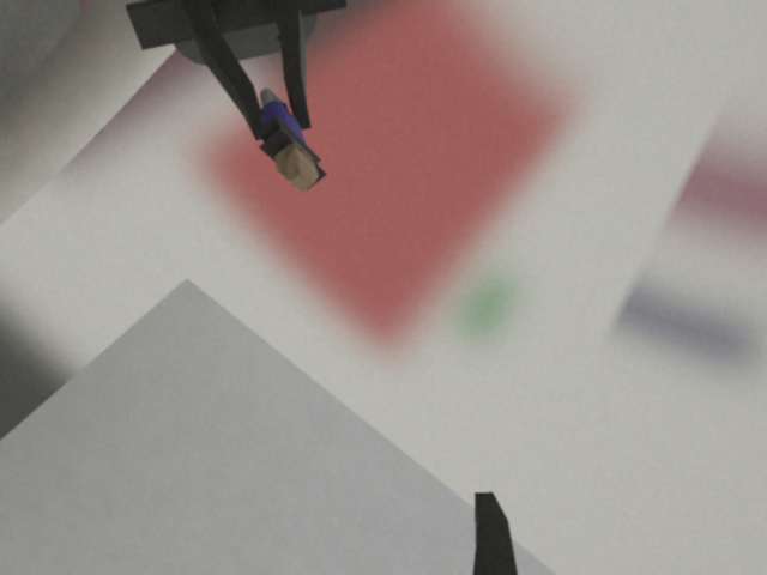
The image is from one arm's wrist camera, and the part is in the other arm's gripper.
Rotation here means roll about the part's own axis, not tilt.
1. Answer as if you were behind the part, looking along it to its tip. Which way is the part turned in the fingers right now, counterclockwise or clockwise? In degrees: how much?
clockwise, 30 degrees
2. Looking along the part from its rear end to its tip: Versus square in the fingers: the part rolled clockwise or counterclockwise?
clockwise
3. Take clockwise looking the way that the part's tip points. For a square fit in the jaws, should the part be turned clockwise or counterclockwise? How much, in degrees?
counterclockwise, 30 degrees
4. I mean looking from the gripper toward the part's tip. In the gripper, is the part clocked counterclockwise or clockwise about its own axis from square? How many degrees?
clockwise, 30 degrees
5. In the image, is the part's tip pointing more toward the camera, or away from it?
toward
